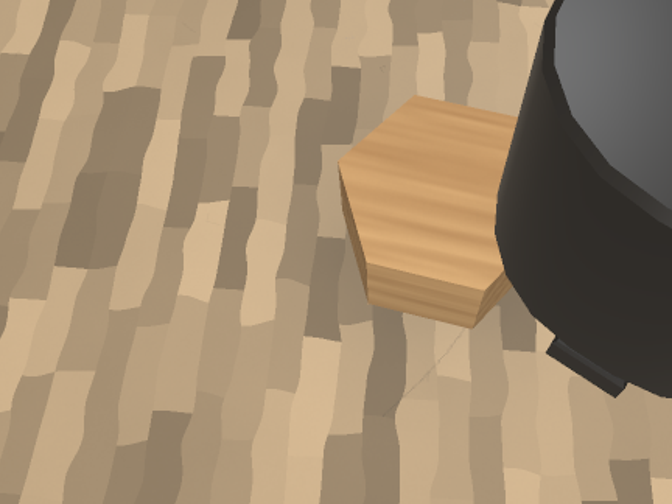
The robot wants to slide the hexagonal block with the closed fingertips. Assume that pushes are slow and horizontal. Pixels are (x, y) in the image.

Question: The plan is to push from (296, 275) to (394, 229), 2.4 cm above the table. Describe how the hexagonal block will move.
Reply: It slides along with almost no turn.
